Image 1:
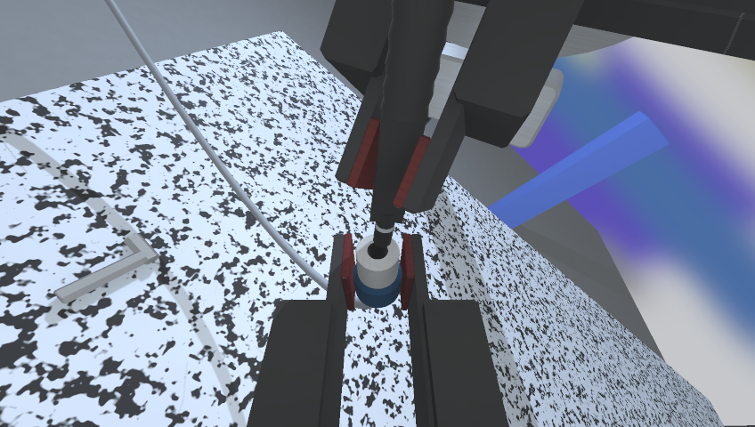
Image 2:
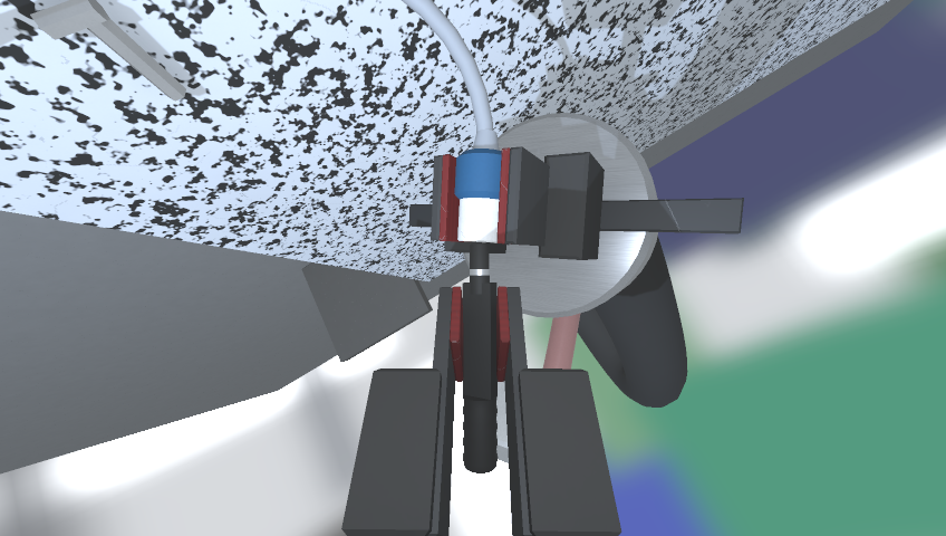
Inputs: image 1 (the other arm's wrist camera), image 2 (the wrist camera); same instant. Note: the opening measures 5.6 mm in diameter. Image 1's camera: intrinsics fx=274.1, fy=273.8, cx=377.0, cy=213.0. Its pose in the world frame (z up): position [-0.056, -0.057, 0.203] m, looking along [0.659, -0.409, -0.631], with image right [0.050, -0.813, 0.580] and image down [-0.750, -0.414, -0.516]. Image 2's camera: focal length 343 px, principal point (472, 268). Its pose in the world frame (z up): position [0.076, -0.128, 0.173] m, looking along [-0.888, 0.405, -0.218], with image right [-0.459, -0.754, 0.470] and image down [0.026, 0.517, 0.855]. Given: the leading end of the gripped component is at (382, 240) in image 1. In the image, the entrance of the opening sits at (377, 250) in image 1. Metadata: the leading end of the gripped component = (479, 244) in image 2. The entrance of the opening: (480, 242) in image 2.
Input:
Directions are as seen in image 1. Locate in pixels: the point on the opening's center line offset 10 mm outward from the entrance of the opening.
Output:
(377, 229)
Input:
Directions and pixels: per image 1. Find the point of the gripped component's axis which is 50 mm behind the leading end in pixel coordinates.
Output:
(414, 54)
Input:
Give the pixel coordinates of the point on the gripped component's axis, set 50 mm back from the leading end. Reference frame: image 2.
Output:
(480, 431)
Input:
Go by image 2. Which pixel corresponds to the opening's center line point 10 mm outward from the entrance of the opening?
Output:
(478, 277)
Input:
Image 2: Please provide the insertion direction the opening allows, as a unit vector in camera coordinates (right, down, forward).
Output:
[0.06, -1.00, -0.06]
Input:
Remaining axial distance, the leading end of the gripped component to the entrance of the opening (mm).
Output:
1 mm
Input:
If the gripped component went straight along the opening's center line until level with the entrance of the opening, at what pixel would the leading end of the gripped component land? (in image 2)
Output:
(479, 241)
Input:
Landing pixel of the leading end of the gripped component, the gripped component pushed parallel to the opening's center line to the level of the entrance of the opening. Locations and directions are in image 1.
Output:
(381, 242)
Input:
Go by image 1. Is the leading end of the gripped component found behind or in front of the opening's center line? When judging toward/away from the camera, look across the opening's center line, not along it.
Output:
behind
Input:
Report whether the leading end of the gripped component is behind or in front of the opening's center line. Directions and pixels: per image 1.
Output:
behind
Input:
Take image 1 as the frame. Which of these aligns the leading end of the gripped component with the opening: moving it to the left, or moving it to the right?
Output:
left
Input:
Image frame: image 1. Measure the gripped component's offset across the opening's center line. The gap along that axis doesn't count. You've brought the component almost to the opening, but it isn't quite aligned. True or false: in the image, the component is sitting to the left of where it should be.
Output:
False
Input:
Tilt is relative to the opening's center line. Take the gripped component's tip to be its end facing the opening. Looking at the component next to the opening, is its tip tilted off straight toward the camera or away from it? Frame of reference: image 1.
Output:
Its tip is tilted off toward the camera.
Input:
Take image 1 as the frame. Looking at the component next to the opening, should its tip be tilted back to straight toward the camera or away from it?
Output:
Its tip should be tilted back away from the camera.
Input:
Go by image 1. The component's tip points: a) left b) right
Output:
a
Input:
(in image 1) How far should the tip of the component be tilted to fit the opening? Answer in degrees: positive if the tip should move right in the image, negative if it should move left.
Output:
+5.5°
